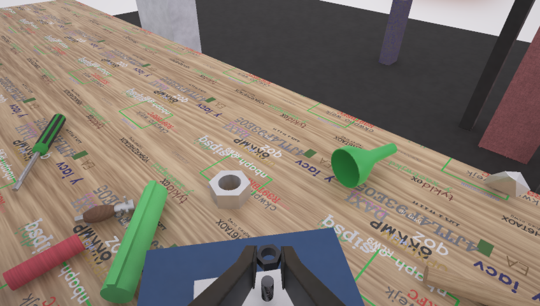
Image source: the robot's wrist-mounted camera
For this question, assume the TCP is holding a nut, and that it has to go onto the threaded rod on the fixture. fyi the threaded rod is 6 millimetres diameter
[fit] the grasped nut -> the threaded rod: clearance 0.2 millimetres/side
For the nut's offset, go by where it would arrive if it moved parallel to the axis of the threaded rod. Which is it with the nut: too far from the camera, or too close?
Too far from the camera, 1 mm.

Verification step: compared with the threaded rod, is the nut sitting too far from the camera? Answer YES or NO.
YES
